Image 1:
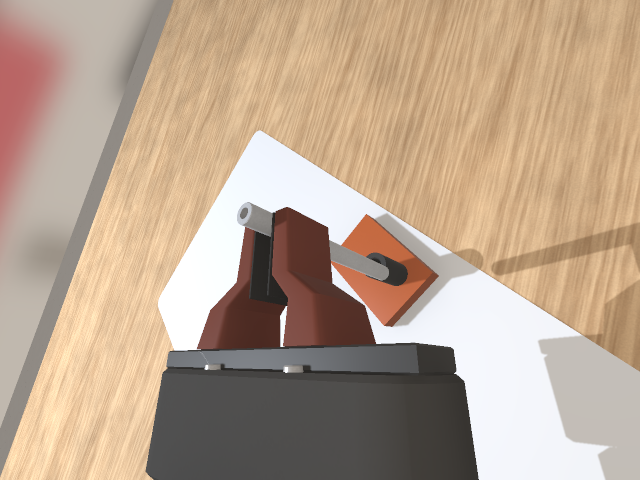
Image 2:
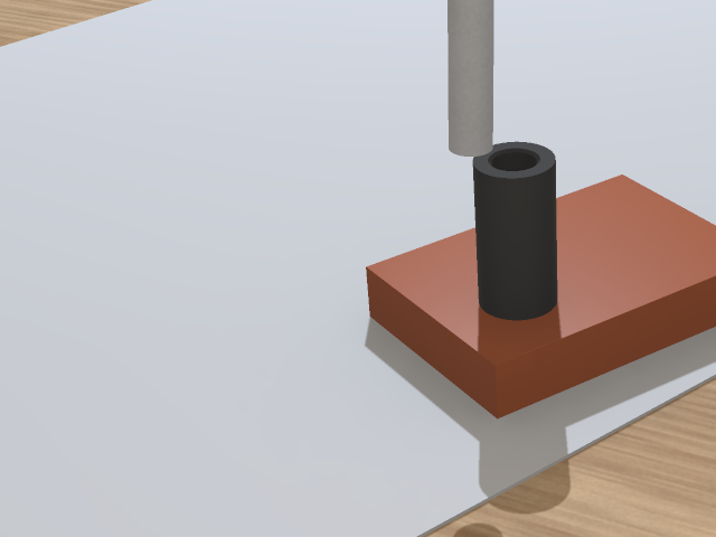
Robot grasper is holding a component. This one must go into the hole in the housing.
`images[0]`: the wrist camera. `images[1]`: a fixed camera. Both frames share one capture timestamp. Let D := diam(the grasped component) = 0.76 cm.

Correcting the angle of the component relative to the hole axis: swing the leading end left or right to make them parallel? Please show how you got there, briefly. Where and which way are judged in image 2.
Leading end at (470, 147)
20 mm back along its center line: (470, 37)
If it were straight, that would be at (466, 38)
The difference has a component of 4.8 px right
At about 6.05 px/mm, that's 4.8 / 6.05 = 0.8 mm
Its back end leans asin(0.8 / 20) = 2° that way, so its leading end points left
So: right
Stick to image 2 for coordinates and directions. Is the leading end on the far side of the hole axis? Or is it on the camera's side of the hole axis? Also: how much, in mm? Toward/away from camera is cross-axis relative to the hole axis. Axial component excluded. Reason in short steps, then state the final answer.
Image 2: leading end at (470, 147), hole at (514, 159)
Image 1: leading end at (382, 273), hole at (373, 265)
Let g be the gap along the axis, d the offset away from image 2's camera, and s the offset to the right in image 2
s ≈ -7.5 mm
In image 2 it looks 2.4 mm out along the axis: 0.9 g + 0.44 d + 0.01 s = 2.4
In image 1 it looks 2.1 mm across the axis (down is positive): 0.57 d - 0.82 s = 2.1
Solving: g = 6.2 mm, d = -7.1 mm
So: camera's side, 7.1 mm
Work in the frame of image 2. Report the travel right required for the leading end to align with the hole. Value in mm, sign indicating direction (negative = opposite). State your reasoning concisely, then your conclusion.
Leading end at (470, 147), hole at (514, 159)
Gap along the axis ≈ 6.1 mm
Pushed straight in, it lands at (472, 179)
Its miss has a component of 42.7 px left
Scale that way ≈ 5.72 px/mm
Offset = 42.7 / 5.72 = 7.5 mm
So: 7.5
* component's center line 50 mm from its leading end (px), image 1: (322, 247)
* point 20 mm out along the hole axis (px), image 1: (354, 257)
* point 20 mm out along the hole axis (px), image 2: (511, 54)
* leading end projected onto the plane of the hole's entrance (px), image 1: (387, 275)
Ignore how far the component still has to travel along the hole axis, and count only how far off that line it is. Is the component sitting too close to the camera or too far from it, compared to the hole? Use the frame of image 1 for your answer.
Too close
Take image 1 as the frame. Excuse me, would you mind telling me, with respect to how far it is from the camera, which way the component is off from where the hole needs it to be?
Too near the camera
